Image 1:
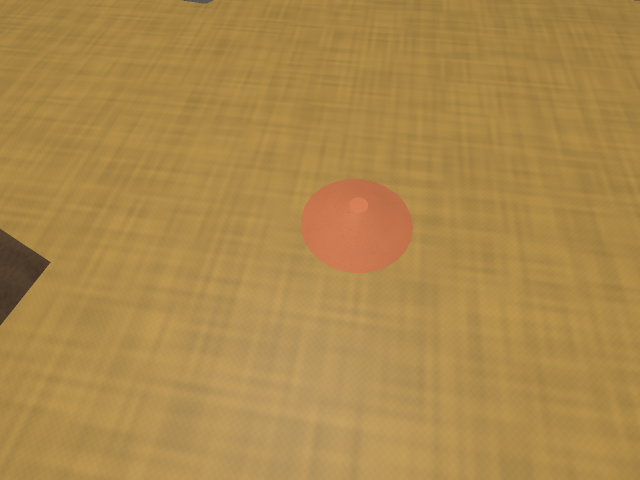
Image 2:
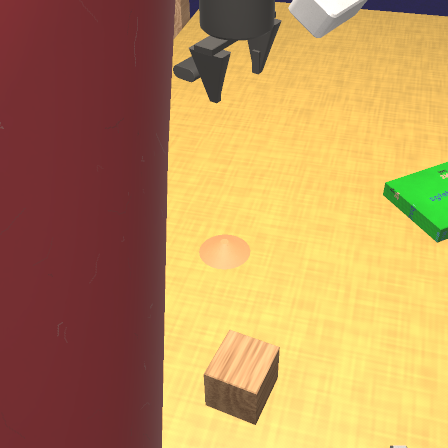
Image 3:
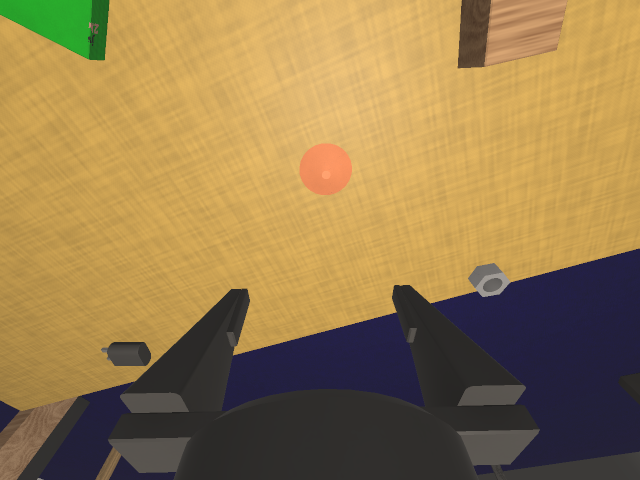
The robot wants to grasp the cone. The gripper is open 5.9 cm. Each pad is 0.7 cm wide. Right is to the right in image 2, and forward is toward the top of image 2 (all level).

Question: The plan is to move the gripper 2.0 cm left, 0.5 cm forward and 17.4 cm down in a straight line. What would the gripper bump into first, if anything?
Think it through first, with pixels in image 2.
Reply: Path of the gripper's tip: (237, 86) to (219, 230)
Height above the table: 20.1 cm to 2.7 cm
Nothing is in the way.
Answer: Nothing
